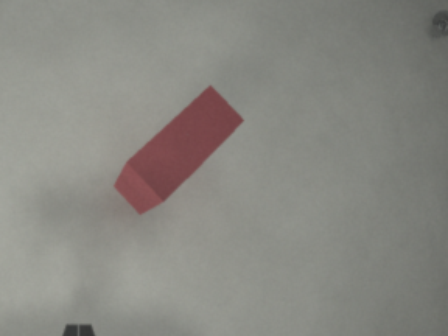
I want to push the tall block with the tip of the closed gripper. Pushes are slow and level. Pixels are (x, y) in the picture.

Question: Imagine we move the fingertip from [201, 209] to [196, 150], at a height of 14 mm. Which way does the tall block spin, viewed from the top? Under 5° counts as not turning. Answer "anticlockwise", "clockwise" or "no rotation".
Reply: anticlockwise
